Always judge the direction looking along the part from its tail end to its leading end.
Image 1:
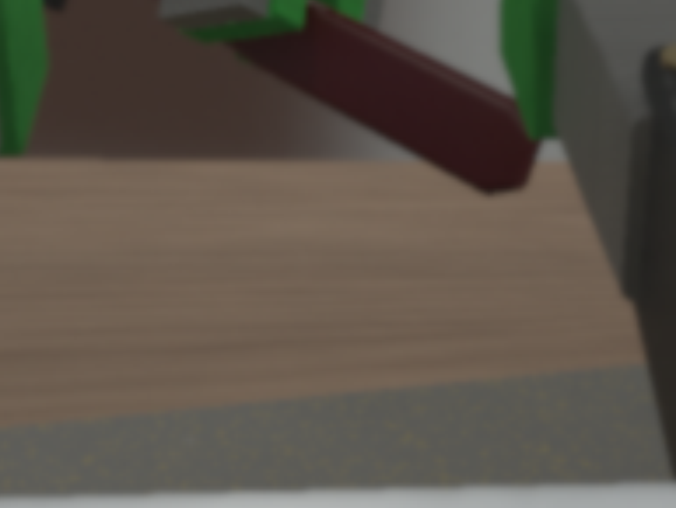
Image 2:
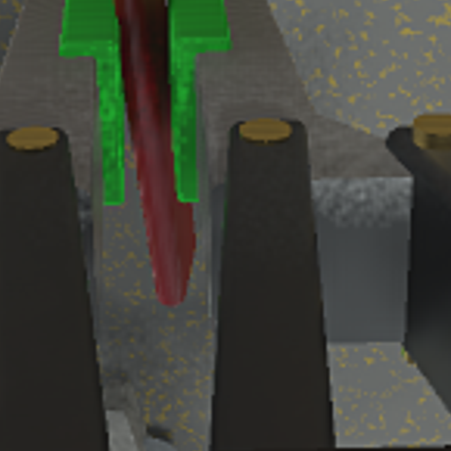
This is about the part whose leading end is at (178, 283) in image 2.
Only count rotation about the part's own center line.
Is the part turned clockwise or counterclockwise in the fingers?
Clockwise

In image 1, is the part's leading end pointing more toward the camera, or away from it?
Toward
